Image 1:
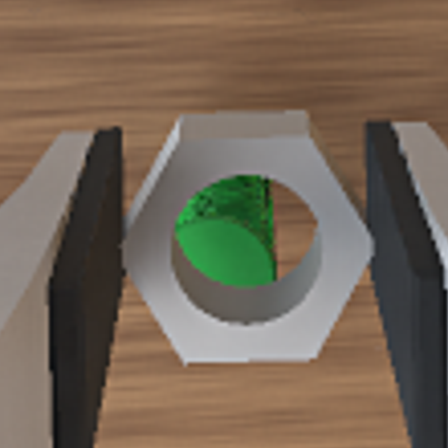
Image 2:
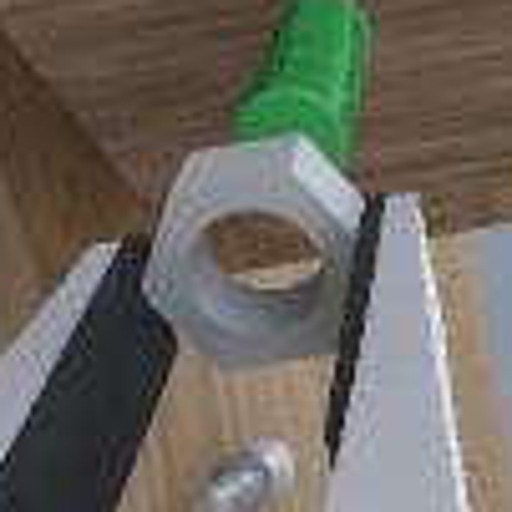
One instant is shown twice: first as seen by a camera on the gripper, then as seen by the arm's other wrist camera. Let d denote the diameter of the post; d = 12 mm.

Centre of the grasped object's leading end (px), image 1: (245, 216)
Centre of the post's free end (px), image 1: (214, 277)
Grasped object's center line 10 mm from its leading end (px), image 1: (246, 249)
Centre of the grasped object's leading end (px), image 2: (268, 230)
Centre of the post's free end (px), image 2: (288, 143)
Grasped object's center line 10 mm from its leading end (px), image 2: (255, 273)
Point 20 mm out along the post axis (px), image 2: (263, 220)
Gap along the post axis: 4.9 mm
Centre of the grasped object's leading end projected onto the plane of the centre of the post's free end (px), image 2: (274, 212)
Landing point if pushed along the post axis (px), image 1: (245, 202)
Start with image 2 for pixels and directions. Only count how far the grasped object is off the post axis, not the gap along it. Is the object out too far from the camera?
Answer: Yes
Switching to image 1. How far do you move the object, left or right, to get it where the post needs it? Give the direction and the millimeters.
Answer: 2.9 mm left
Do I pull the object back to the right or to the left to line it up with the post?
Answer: left
